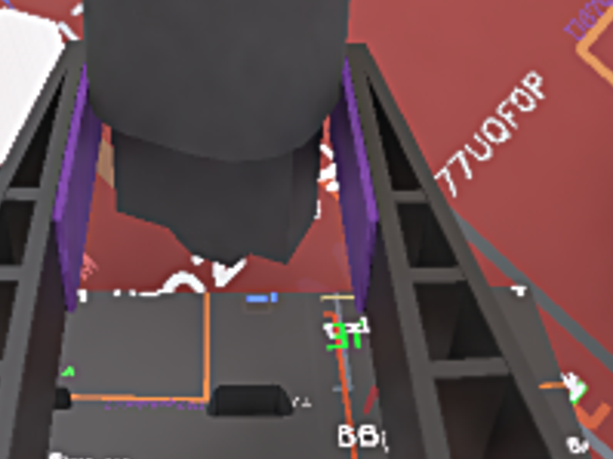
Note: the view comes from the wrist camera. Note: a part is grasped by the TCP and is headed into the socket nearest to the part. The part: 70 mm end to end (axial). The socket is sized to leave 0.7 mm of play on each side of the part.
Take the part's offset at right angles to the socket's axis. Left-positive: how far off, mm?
4.9 mm
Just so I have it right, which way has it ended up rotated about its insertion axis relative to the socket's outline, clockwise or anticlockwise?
Clockwise
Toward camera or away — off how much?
2.2 mm away from the camera.
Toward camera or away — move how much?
2.2 mm toward the camera.
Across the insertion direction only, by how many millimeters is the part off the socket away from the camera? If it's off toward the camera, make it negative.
+2.2 mm
